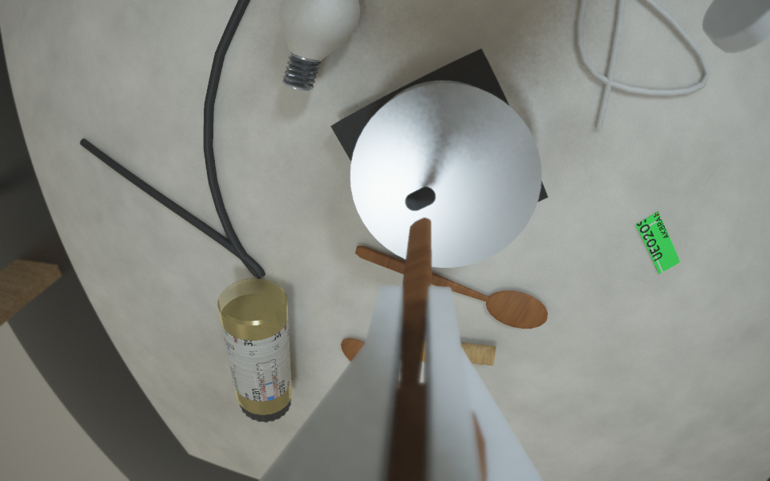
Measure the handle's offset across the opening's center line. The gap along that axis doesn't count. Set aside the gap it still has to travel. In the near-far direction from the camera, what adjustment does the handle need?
Move it nearer the camera.
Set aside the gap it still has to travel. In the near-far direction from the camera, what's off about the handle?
It's too far from the camera.
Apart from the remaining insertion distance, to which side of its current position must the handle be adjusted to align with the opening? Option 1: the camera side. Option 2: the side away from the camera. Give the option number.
1
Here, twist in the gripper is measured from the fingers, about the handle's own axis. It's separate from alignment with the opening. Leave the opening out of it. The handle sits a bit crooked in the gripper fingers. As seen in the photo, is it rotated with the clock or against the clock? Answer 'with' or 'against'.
against
